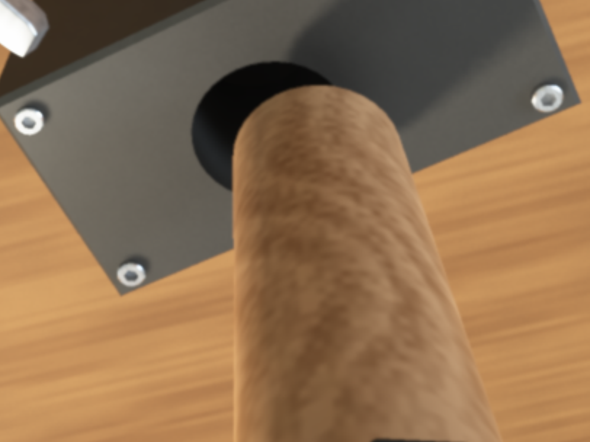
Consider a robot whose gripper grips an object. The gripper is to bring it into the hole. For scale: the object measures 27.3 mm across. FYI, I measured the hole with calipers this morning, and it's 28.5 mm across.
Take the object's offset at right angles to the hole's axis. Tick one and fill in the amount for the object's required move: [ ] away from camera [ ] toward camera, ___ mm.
Away from camera, 1 mm
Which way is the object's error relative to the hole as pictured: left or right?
Right
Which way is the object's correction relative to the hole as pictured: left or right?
Left
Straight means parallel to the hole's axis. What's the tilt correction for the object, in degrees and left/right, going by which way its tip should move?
3° left
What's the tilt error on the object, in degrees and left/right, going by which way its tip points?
3° right
